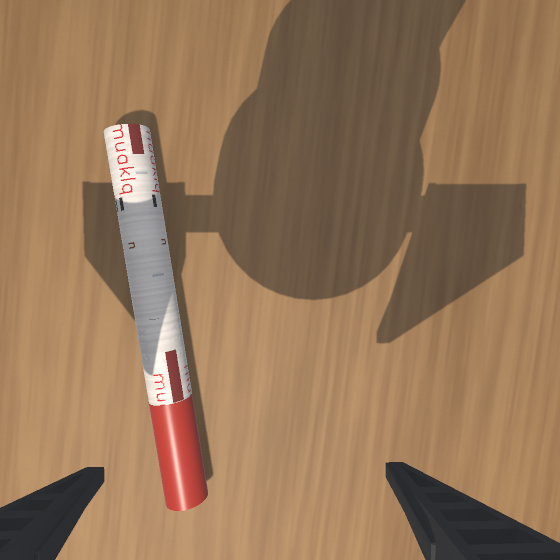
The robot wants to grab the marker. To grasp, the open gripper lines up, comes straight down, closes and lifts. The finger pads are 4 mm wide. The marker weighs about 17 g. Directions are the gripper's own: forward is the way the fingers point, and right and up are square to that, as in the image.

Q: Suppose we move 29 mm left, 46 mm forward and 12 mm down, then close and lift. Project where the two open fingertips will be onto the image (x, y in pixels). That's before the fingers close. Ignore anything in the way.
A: (75, 443) and (277, 440)

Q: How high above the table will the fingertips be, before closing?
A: 6 mm

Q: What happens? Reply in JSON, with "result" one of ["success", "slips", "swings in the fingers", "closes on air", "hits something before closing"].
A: {"result": "success"}

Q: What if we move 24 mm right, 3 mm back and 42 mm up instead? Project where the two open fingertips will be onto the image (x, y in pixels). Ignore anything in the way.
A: (189, 324) and (479, 322)

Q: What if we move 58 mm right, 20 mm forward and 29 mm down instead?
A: (306, 523) and (537, 518)

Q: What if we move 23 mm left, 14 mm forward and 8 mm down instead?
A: (45, 476) and (298, 472)

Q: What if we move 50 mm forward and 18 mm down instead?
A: (154, 451) and (349, 448)
